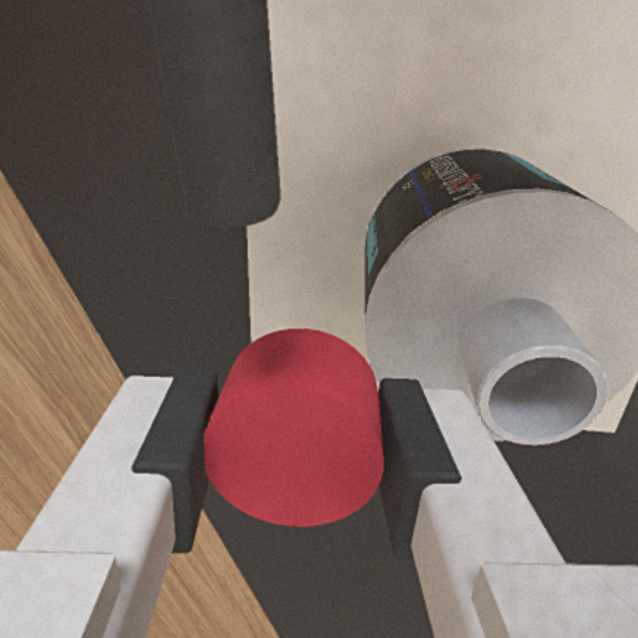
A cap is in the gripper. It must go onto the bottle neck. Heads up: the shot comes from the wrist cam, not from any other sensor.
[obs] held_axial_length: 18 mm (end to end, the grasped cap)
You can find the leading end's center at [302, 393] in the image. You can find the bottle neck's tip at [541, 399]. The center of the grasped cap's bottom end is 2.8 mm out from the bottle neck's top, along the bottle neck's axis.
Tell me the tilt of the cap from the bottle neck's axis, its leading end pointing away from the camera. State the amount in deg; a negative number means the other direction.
+1
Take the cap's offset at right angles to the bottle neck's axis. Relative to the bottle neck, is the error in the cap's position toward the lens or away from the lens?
Toward the lens
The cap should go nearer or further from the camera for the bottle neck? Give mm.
Further, 11.0 mm.
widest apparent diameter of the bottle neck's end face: 128 px
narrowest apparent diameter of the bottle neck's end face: 93 px
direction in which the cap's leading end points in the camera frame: [0.08, -0.44, 0.89]
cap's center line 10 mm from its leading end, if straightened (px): [295, 429]
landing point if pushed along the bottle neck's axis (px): [304, 384]
